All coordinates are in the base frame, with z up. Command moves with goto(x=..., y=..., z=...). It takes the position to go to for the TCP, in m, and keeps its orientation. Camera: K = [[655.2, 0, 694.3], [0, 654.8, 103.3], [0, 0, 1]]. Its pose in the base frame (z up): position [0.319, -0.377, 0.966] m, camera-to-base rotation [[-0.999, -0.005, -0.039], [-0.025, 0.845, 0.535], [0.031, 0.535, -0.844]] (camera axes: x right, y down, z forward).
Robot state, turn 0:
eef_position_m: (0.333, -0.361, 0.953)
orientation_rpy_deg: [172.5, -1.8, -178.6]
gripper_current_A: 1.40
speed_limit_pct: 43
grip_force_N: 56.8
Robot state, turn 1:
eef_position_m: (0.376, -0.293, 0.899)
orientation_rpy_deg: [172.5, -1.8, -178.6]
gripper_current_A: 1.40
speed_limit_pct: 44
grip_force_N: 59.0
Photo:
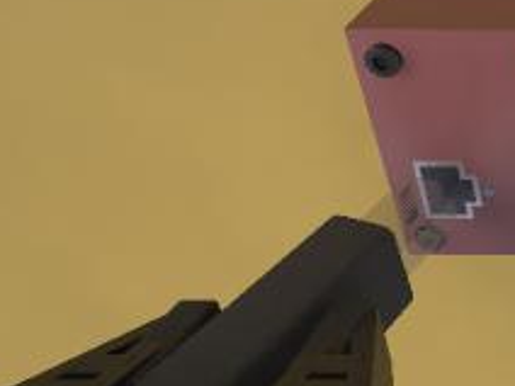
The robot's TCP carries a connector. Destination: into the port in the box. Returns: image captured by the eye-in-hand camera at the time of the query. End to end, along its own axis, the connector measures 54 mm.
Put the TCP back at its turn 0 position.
goto(x=0.333, y=-0.361, z=0.953)
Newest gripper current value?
1.40 A
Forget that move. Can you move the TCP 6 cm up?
goto(x=0.376, y=-0.293, z=0.959)
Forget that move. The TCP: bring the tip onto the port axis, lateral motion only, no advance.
goto(x=0.375, y=-0.292, z=0.899)
